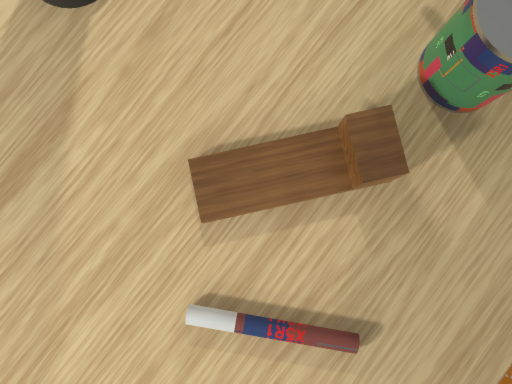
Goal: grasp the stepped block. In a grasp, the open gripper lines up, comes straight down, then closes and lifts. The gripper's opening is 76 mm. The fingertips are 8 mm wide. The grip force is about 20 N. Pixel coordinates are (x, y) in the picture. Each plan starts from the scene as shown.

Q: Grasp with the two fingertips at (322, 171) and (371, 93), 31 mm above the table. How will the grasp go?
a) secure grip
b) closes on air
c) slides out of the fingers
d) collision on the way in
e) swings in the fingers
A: c

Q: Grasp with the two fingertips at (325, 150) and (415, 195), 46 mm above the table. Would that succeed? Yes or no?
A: No
